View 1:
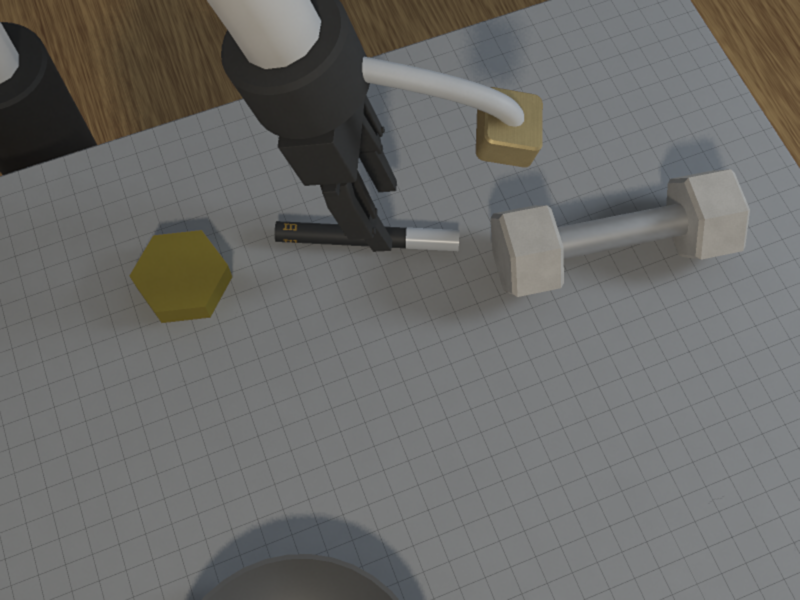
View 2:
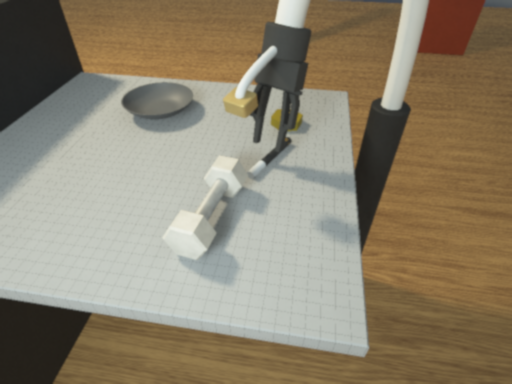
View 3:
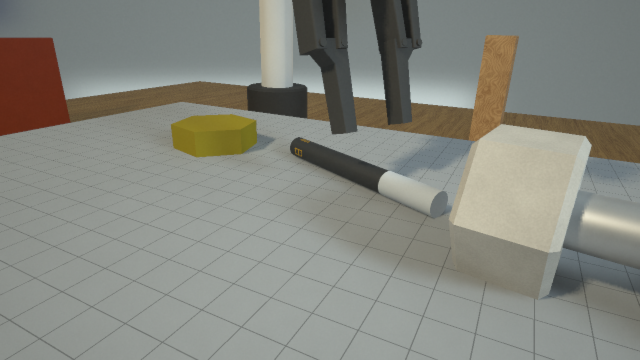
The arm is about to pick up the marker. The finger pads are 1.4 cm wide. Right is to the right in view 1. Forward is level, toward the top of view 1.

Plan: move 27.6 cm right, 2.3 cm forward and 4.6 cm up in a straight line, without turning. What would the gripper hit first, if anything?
The dumbbell
